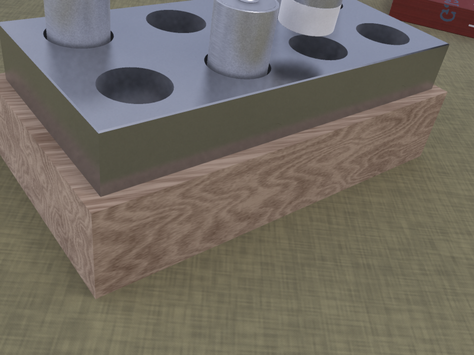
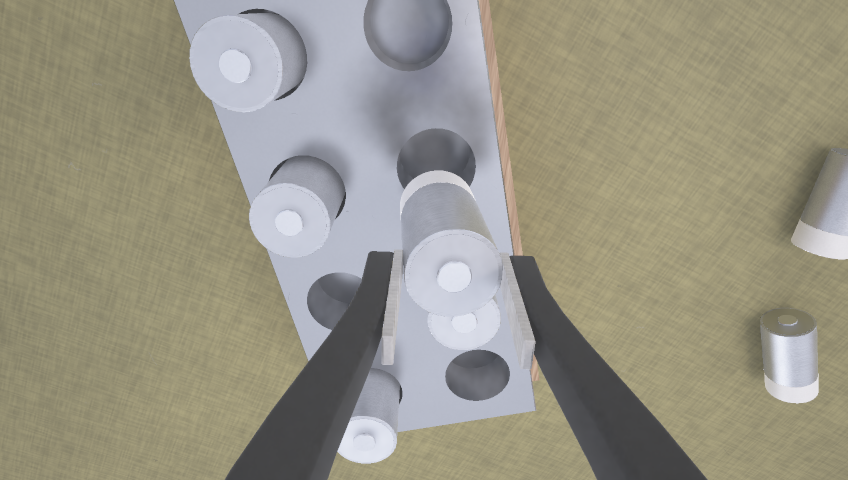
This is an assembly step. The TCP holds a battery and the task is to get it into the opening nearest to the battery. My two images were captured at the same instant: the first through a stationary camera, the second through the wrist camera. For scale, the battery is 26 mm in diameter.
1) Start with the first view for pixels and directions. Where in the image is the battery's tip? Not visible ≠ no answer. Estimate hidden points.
[305, 23]
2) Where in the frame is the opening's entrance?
[318, 46]
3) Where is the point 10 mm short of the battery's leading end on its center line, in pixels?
[311, 2]
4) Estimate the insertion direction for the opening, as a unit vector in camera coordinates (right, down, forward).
[-0.14, 0.79, 0.60]
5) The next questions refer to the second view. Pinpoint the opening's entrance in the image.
[436, 167]
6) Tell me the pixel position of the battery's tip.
[437, 205]
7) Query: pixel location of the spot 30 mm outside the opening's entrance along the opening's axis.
[438, 196]
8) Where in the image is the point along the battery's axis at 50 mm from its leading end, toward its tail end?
[454, 275]
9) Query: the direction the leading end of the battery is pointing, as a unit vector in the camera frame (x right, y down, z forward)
[-0.07, -0.42, 0.90]
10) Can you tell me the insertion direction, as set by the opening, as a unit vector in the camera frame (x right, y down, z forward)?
[-0.01, -0.42, 0.91]
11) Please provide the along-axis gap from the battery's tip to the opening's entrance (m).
0.012 m
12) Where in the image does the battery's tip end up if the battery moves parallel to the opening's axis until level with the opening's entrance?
[436, 194]
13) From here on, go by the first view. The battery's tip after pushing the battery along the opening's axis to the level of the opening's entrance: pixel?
[300, 48]
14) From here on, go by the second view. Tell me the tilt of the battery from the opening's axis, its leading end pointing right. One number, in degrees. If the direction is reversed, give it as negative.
-3
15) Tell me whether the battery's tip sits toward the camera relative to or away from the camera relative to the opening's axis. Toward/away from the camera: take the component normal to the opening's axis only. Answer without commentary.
Away
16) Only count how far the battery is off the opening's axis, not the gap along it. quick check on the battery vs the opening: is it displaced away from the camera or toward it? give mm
away from the camera, 10 mm
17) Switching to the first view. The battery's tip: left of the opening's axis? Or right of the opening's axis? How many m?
Left, 0.008 m
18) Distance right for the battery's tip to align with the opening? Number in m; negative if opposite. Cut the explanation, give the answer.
0.008
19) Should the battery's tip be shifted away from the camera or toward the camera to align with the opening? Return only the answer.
Away
